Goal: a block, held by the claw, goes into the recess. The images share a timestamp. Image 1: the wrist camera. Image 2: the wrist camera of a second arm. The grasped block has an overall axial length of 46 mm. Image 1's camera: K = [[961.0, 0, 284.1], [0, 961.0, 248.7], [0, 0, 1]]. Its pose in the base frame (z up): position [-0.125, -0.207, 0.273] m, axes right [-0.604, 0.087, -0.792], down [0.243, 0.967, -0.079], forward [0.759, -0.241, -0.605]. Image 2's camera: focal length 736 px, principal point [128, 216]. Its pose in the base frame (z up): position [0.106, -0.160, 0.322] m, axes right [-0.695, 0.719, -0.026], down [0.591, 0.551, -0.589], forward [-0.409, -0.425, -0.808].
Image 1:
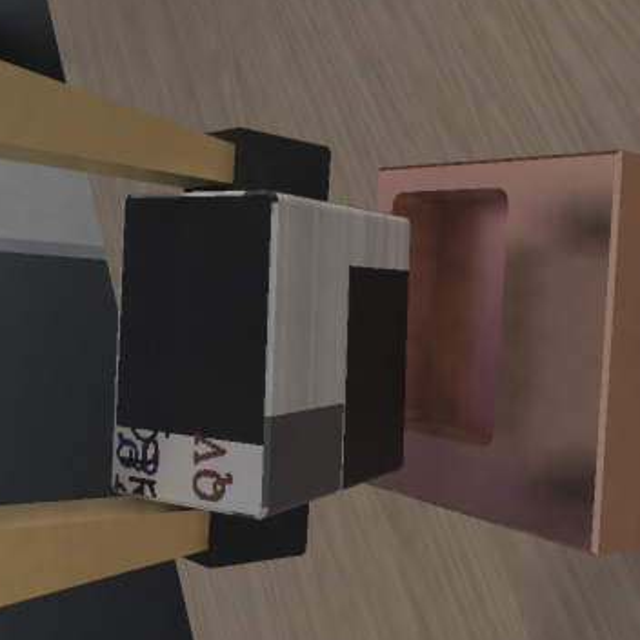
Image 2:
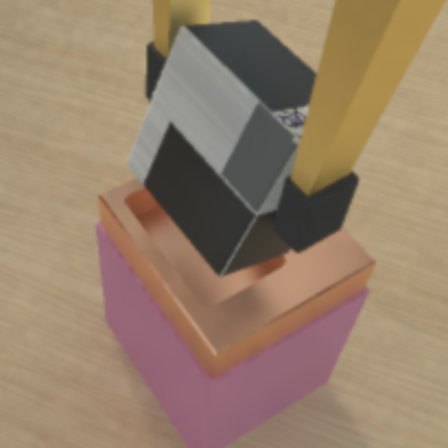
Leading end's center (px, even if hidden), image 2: [205, 208]
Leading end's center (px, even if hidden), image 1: [338, 339]
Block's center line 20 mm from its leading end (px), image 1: [281, 342]
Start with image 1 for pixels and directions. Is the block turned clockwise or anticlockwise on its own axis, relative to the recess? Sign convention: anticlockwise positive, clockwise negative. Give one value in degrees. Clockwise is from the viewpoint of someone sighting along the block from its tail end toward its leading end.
1.9
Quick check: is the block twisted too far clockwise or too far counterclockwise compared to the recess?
counterclockwise
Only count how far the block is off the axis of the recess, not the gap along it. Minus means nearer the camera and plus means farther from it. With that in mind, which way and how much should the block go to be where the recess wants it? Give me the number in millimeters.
-4.8 mm
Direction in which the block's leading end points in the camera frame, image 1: [0.52, 0.05, 0.85]
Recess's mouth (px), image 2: [202, 229]
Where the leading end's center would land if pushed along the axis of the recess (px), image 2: [201, 250]
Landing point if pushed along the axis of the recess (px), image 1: [420, 341]
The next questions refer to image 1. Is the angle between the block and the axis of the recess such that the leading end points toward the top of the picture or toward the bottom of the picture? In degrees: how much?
1.9 degrees up
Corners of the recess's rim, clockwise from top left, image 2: [121, 198], [200, 159], [290, 262], [205, 310]
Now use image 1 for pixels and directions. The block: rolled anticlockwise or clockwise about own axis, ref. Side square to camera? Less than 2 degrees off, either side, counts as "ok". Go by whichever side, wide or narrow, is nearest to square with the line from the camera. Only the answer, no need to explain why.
Clockwise
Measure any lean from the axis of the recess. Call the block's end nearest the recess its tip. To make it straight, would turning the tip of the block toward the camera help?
Yes
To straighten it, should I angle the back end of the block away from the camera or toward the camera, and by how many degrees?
Away from the camera, 21.4 degrees
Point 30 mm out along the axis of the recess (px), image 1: [319, 305]
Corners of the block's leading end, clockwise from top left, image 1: [281, 221], [408, 220], [401, 468], [273, 450]
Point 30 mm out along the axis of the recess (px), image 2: [208, 166]
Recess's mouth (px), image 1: [439, 312]
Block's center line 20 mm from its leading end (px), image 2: [233, 154]
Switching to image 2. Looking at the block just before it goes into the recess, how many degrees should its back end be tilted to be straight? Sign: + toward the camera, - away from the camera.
+13.1°
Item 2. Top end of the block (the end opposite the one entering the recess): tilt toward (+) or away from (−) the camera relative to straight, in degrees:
-13.1°
